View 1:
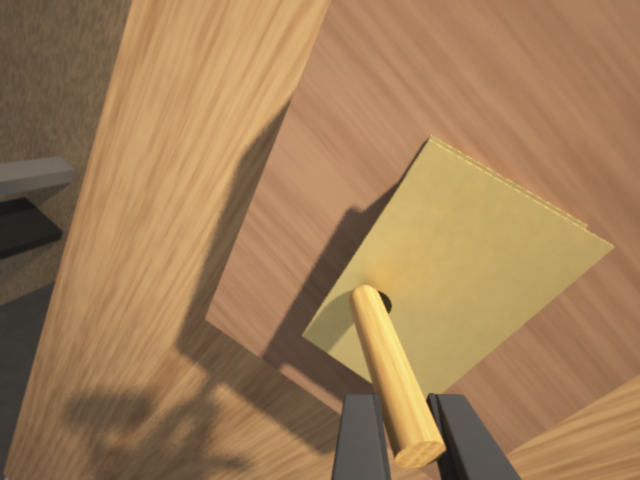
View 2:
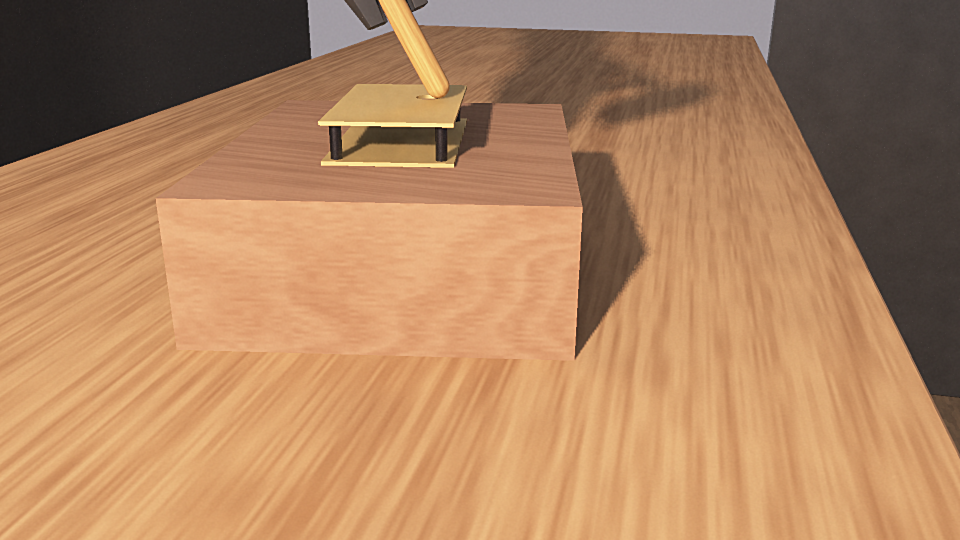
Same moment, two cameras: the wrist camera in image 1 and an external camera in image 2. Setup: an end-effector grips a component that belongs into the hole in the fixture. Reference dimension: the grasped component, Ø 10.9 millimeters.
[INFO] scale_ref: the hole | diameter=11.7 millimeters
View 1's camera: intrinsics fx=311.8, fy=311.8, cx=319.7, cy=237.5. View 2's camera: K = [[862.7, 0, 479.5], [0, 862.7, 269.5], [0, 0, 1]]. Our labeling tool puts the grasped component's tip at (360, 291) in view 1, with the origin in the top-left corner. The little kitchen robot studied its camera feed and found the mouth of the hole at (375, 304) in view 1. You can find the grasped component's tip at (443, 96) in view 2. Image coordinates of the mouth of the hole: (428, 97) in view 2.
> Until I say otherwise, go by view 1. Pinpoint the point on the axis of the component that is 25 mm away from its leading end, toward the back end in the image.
(381, 347)
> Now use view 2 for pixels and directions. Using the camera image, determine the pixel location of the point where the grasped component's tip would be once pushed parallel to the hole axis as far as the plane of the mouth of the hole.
(443, 98)
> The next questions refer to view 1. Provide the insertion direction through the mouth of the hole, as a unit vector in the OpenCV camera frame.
[0.34, -0.36, 0.87]
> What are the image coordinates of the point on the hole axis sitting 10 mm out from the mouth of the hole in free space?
(369, 320)
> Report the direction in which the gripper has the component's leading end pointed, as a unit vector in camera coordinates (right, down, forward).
[-0.12, -0.50, 0.86]
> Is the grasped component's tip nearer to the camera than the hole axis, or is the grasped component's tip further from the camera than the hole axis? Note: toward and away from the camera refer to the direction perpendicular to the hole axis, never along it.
Nearer
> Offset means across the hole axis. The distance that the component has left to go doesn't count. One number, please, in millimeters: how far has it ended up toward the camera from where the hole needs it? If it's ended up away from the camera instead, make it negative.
+3.4 mm
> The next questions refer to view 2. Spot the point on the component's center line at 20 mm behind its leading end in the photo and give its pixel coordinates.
(422, 57)
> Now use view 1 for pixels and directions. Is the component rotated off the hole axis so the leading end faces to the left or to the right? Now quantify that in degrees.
27.7° left
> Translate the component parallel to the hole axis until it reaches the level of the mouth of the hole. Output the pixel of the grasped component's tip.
(361, 289)
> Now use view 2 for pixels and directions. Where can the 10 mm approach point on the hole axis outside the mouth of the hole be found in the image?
(428, 75)
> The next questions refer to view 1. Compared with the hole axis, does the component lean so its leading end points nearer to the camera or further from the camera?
Nearer
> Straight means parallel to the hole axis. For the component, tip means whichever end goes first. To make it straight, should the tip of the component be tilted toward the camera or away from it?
The tip should be tilted 1.6° away from the camera.
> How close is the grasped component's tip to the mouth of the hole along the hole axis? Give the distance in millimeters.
0.8 mm
